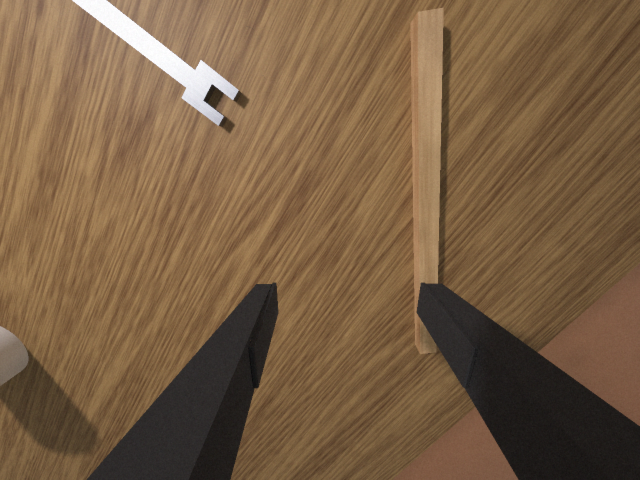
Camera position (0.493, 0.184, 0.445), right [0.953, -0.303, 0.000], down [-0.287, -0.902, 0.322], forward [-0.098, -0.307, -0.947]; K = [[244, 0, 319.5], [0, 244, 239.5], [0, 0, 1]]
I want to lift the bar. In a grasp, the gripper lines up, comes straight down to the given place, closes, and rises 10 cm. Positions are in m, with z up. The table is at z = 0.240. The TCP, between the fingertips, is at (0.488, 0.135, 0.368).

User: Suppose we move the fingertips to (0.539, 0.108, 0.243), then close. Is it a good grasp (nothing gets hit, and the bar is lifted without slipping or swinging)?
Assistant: No.

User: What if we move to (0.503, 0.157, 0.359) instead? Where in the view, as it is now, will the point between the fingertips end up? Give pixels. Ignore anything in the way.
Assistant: (369, 223)

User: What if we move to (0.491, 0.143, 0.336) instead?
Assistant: (342, 246)
